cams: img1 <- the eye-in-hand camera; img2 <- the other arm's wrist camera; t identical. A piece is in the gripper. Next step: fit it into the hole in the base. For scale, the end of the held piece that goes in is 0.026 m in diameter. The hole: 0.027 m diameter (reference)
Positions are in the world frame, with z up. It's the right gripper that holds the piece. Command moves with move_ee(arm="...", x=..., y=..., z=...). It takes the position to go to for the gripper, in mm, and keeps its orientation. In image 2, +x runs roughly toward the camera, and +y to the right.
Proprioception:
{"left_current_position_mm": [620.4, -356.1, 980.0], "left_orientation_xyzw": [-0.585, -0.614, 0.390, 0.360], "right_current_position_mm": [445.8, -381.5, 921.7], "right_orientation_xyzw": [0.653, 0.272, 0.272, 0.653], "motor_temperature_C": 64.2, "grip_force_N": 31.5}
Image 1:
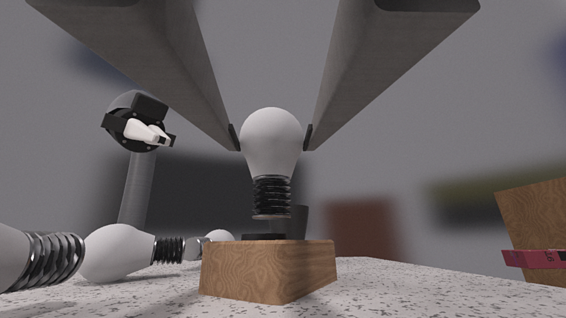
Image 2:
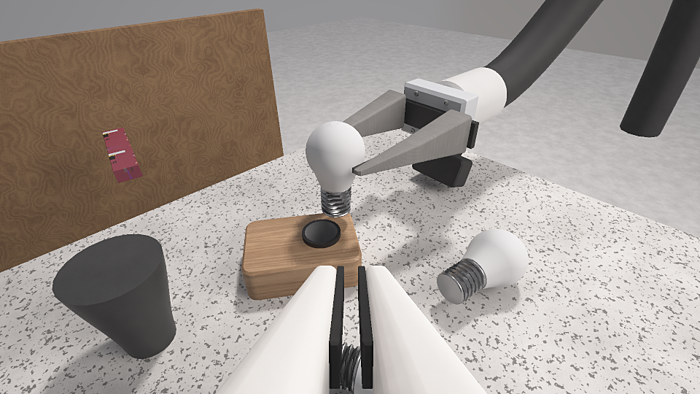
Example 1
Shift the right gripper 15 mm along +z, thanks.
move_ee(arm="right", x=445.8, y=-381.5, z=936.7)
